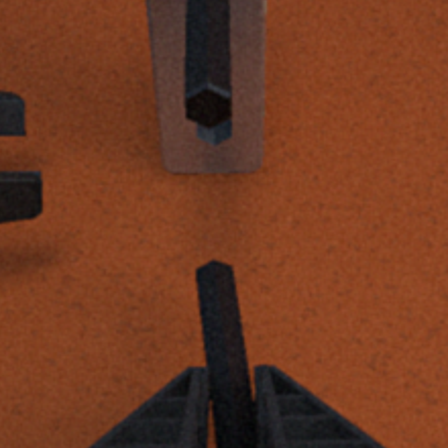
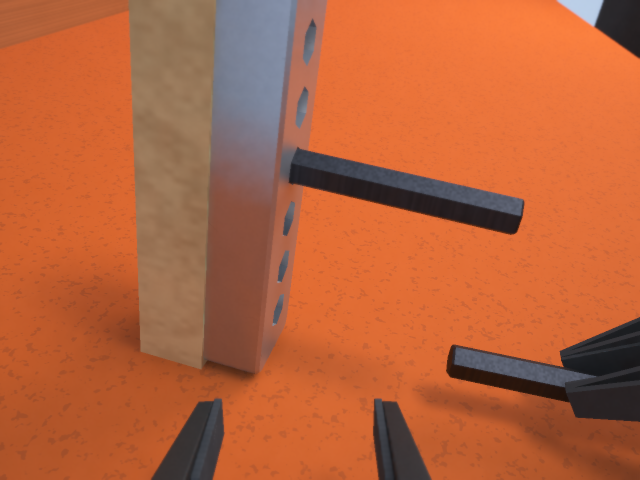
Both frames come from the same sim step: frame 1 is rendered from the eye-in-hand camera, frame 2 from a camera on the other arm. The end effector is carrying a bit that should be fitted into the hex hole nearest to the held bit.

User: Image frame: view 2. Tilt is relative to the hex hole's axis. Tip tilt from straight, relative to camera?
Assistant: 4° toward the camera.

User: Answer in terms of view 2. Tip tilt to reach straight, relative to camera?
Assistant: 4° away from the camera.

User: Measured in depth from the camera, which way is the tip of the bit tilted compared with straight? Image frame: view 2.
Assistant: Toward the camera

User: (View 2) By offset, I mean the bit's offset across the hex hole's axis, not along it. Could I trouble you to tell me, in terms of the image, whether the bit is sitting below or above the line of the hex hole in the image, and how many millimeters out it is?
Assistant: Below, 1 mm

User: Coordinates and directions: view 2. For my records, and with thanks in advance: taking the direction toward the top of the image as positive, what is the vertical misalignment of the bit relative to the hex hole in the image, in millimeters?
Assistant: -1 mm

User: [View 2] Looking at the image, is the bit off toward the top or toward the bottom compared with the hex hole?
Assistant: It's off toward the bottom of the image.

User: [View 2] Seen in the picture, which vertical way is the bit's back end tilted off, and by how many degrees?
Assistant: Up, 3°
